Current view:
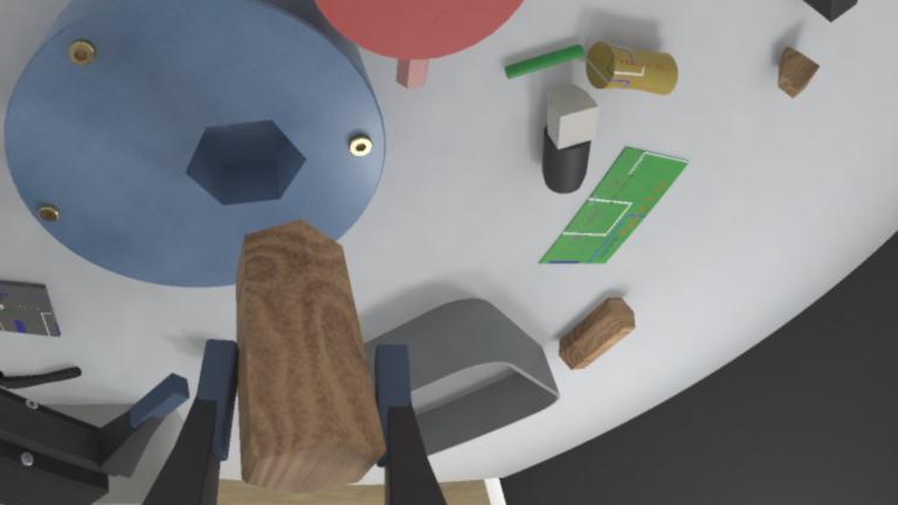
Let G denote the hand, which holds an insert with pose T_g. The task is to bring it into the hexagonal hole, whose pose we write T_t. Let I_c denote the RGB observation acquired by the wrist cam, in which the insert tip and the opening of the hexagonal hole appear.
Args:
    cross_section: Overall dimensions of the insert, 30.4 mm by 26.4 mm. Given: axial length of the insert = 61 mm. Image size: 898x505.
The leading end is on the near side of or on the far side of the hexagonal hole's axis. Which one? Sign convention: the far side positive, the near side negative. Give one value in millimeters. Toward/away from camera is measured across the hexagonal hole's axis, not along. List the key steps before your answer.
Leading end at (287, 257), hexagonal hole at (245, 165)
Gap along the axis ≈ 24.7 mm
Pushed straight in, it lands at (281, 193)
Its miss has a component of 30.2 px to the far side
Scale that way ≈ 2.45 px/mm
Offset = 30.2 / 2.45 = 12.3 mm
Answer: 12.3
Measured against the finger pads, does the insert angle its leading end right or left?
Left
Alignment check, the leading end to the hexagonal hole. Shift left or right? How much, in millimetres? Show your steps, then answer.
Leading end at (287, 257), hexagonal hole at (245, 165)
Gap along the axis ≈ 24.7 mm
Pushed straight in, it lands at (281, 193)
Its miss has a component of 33.8 px right
Scale that way ≈ 3.39 px/mm
Offset = 33.8 / 3.39 = 10.0 mm
Answer: Left, 10.0 mm
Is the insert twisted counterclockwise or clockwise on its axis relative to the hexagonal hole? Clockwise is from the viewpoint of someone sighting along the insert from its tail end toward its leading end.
Counterclockwise
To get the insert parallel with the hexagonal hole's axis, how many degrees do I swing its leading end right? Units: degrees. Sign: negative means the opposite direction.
-1
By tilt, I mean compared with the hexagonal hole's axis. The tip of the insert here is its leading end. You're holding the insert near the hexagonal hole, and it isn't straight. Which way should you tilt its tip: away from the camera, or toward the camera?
toward
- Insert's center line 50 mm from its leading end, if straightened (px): (310, 436)
